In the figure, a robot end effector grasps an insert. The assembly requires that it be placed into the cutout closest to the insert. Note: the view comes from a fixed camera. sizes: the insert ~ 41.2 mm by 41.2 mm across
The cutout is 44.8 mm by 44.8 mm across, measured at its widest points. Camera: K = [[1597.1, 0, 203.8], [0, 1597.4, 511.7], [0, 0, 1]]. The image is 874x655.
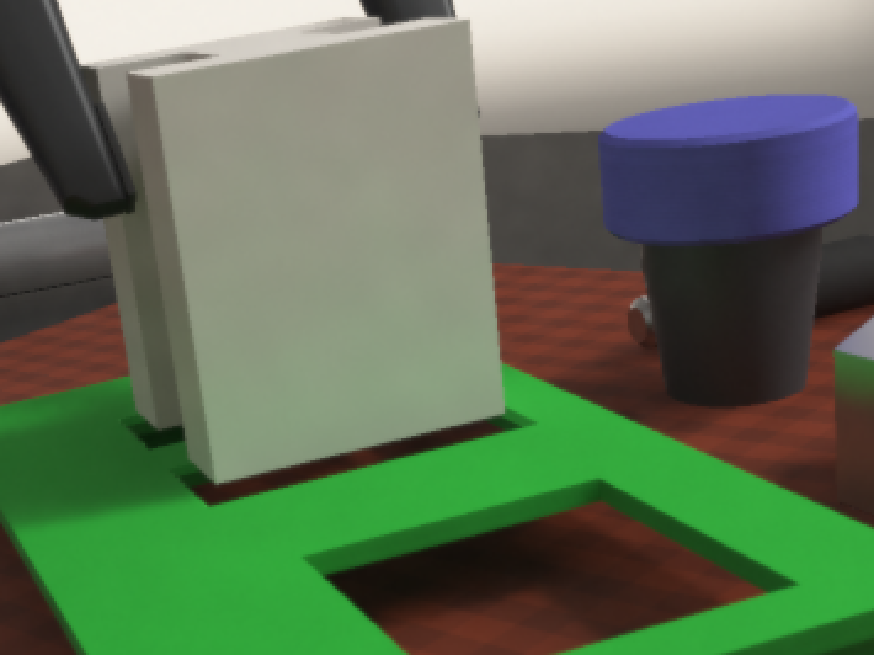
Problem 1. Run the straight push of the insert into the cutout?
Yes. It's lined up and straight, so push it straight in.

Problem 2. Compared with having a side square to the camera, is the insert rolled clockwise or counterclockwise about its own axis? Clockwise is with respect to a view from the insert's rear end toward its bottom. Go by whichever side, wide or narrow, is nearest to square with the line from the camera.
counterclockwise
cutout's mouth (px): (313, 421)
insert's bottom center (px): (309, 411)
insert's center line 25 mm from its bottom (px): (286, 239)
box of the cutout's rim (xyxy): [137, 362, 516, 494]
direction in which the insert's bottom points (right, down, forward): [0.15, 0.93, 0.34]
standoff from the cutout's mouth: 1.2 mm
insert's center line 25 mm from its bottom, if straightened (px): (285, 239)
